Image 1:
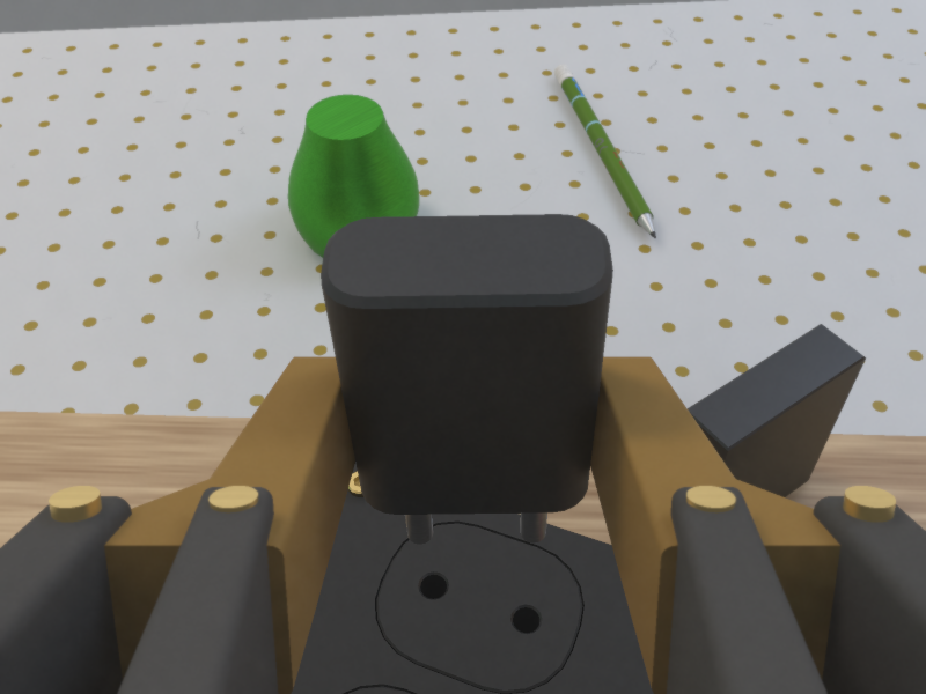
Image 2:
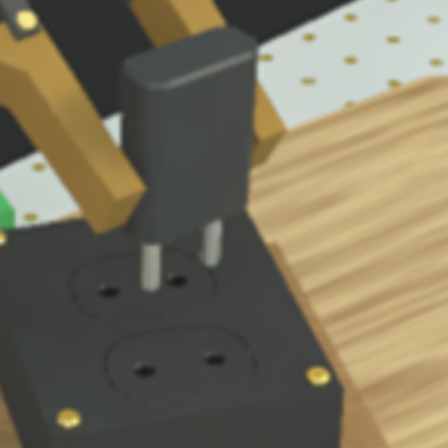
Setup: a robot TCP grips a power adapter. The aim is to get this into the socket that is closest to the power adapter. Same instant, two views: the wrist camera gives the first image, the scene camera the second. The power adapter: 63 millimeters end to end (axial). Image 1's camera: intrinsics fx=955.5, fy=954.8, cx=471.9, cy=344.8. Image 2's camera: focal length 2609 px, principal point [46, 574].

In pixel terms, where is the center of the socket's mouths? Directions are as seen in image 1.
[479, 602]
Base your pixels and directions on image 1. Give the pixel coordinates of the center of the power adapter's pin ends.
[476, 533]
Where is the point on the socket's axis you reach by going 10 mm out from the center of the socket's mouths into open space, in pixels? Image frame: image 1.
[479, 576]
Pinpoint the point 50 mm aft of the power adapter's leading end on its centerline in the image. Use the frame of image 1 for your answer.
[469, 330]
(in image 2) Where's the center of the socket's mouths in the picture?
[179, 364]
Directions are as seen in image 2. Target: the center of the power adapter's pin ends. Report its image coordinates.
[180, 274]
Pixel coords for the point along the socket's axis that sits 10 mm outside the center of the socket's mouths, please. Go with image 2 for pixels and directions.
[180, 333]
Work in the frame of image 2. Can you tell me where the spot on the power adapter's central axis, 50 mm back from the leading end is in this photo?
[188, 103]
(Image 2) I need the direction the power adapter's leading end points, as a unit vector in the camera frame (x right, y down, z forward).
[-0.01, 0.75, 0.67]
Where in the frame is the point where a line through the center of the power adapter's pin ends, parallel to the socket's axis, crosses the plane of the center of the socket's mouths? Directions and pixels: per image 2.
[178, 361]
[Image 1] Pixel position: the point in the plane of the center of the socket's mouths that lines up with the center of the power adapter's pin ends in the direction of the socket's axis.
[476, 608]
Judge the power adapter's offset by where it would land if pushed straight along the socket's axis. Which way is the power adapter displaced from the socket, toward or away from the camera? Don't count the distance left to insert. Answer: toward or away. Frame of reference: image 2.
away
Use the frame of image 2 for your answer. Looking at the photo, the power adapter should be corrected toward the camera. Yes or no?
Yes
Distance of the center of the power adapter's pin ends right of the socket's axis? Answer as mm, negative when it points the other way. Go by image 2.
-0.3
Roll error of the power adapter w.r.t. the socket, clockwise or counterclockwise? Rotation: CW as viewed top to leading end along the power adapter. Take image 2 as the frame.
counterclockwise
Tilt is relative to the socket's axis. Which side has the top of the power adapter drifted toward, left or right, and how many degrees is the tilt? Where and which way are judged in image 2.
Right, 2°
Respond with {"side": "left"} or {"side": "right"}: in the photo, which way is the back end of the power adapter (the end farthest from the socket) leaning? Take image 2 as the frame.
{"side": "right"}
